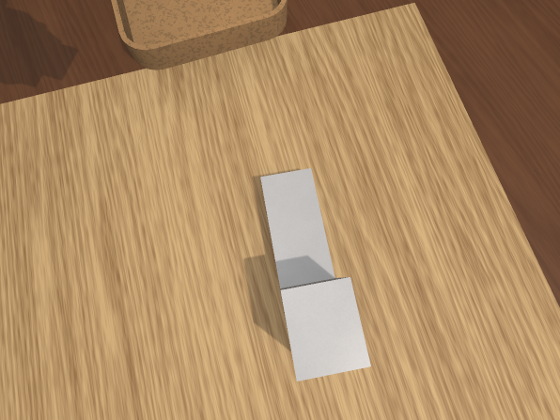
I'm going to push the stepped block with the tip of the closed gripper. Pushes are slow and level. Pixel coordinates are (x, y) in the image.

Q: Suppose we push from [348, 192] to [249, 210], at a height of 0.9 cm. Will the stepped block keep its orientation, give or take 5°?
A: No
